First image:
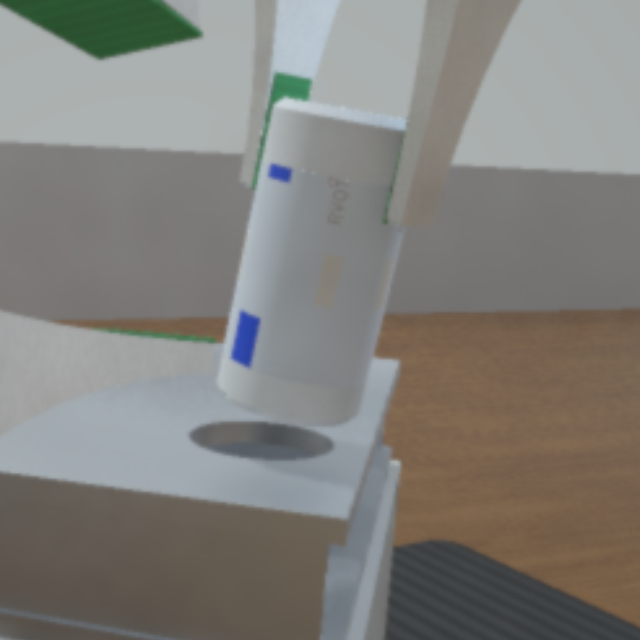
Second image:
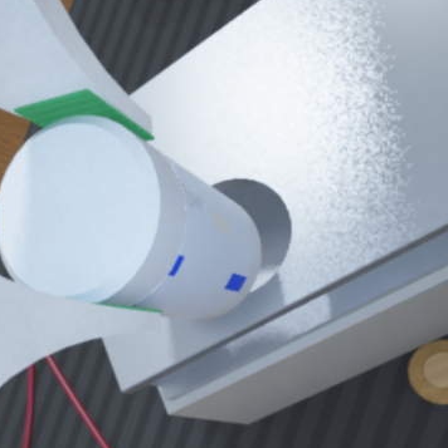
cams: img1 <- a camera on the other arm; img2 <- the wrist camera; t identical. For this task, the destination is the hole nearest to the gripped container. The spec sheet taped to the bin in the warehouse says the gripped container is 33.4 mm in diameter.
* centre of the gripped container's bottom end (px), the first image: (285, 403)
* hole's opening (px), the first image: (261, 439)
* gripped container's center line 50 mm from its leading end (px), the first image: (333, 190)
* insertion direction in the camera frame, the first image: [-0.04, 0.98, 0.20]
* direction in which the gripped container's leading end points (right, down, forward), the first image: [-0.17, 0.94, 0.28]
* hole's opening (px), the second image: (229, 237)
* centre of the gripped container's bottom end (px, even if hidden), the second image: (201, 257)
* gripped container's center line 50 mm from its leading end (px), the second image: (113, 226)
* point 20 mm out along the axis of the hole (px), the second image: (203, 213)
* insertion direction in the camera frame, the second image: [0.47, 0.17, 0.87]
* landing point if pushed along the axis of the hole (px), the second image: (216, 268)
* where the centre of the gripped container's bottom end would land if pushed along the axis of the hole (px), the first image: (282, 449)

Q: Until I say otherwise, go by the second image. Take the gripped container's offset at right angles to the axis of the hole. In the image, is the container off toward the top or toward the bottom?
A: Bottom

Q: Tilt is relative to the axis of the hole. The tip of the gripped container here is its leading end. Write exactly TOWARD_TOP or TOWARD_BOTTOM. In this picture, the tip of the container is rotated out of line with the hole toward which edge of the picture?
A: TOWARD_TOP

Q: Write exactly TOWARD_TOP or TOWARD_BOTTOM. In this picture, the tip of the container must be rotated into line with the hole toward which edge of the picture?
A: TOWARD_BOTTOM

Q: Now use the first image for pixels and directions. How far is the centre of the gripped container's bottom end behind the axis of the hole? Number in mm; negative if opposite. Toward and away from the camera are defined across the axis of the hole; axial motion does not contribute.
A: -8.1

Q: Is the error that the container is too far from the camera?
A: No

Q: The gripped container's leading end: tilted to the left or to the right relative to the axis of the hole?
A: left

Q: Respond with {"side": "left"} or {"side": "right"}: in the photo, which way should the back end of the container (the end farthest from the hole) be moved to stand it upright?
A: {"side": "left"}
